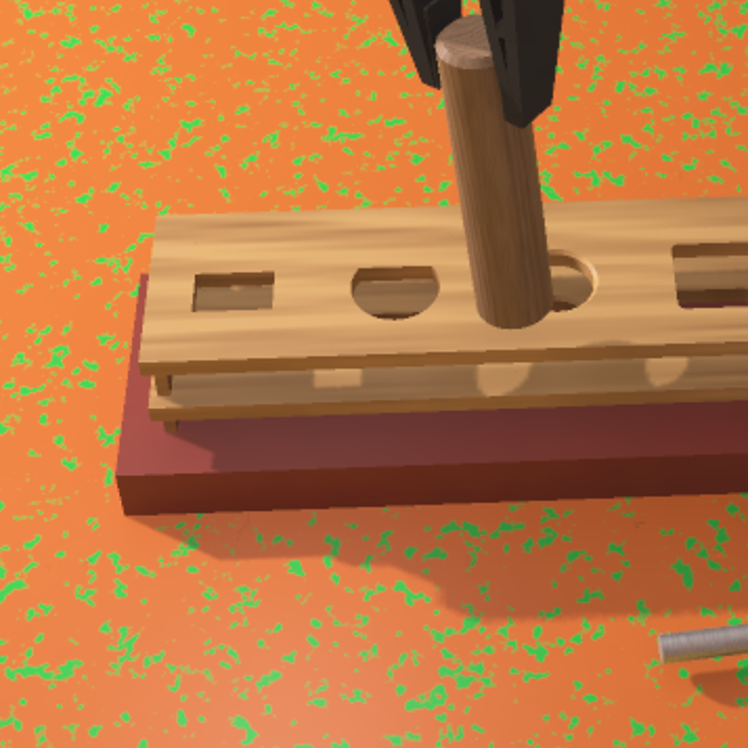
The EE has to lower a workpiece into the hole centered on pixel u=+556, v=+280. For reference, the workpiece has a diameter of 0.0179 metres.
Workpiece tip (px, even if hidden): [515, 305]
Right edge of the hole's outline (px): [594, 280]
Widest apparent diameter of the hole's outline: 76 px
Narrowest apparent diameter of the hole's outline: 57 px
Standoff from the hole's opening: 11.2 mm
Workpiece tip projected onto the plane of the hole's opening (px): [515, 337]
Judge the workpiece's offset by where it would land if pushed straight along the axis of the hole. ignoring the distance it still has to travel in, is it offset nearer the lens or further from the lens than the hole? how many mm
nearer the lens, 17.6 mm
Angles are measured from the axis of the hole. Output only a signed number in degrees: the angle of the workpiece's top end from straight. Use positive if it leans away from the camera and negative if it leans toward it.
3.6
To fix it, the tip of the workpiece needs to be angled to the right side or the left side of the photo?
It needs to be angled to the left side.
